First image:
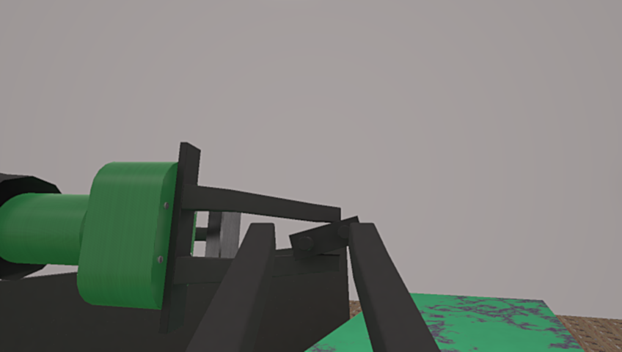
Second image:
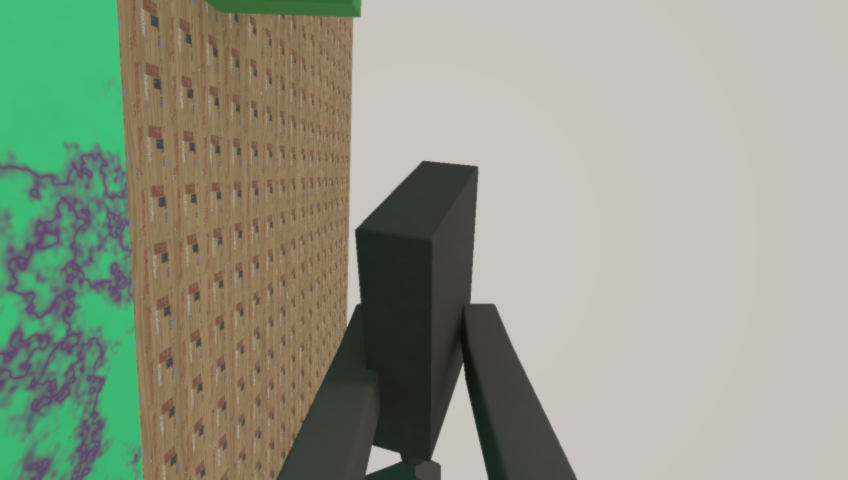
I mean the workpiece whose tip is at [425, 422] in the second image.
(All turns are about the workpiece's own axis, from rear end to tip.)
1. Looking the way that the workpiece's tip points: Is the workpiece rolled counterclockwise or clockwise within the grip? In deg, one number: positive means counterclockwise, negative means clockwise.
-17
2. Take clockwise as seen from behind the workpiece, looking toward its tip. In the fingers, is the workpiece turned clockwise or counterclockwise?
clockwise
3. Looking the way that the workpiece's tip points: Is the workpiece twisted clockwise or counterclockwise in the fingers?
clockwise
